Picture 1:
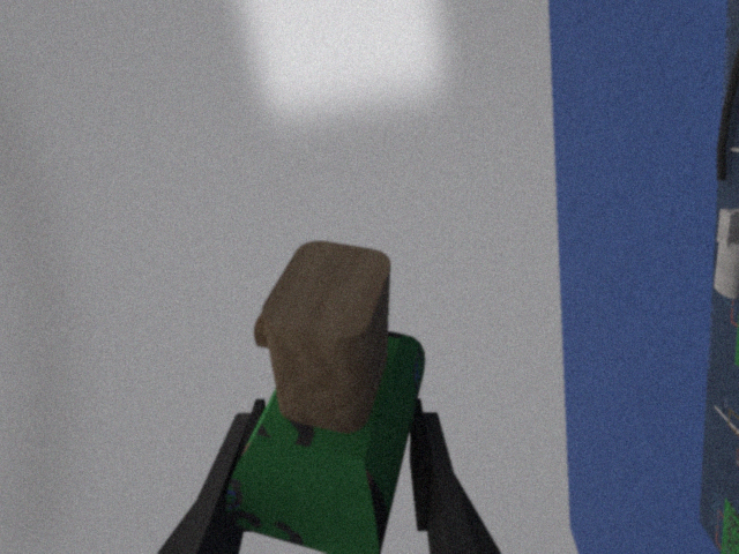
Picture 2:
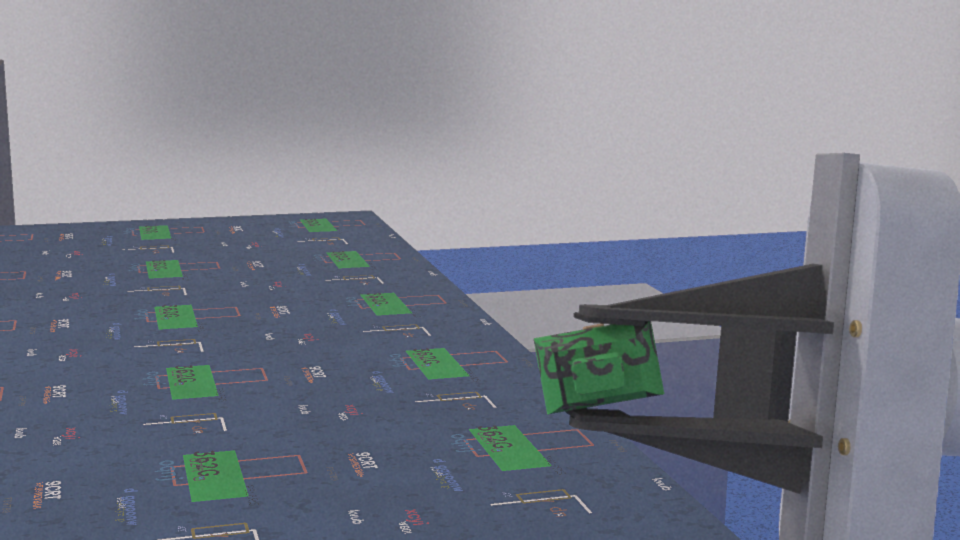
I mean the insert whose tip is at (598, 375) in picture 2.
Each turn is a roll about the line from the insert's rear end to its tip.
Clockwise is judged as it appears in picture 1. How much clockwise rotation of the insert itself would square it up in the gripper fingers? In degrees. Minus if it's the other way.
-15
